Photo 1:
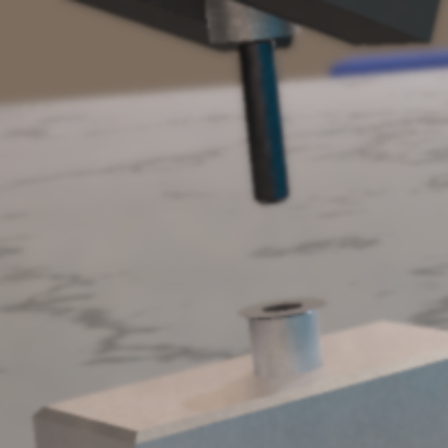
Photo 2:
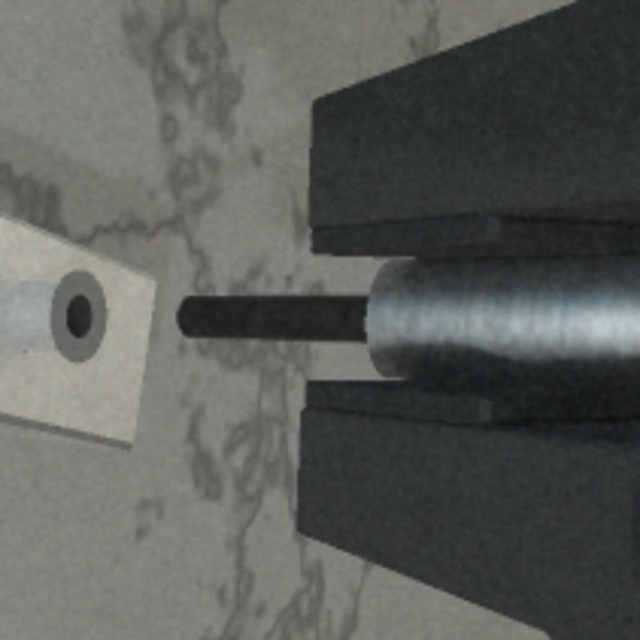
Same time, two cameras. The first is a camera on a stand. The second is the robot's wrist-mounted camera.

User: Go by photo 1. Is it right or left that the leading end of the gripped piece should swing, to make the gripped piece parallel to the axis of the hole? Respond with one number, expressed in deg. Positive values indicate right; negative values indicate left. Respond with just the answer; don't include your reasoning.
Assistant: 0
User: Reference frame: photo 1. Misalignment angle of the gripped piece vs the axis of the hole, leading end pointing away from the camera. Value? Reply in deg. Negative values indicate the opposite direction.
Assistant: 0
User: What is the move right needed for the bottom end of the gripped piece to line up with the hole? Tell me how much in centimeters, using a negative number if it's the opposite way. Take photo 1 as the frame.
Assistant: 0.0
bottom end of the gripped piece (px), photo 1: [272, 202]
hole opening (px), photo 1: [282, 308]
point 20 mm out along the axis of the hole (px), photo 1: [263, 125]
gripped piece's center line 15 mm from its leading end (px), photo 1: [257, 65]
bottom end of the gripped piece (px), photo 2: [183, 316]
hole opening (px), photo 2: [79, 316]
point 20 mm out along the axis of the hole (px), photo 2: [273, 319]
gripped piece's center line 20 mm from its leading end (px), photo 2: [419, 319]
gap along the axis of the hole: 1.2 cm
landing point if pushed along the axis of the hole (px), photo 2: [78, 315]
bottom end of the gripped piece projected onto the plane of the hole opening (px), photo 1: [283, 307]
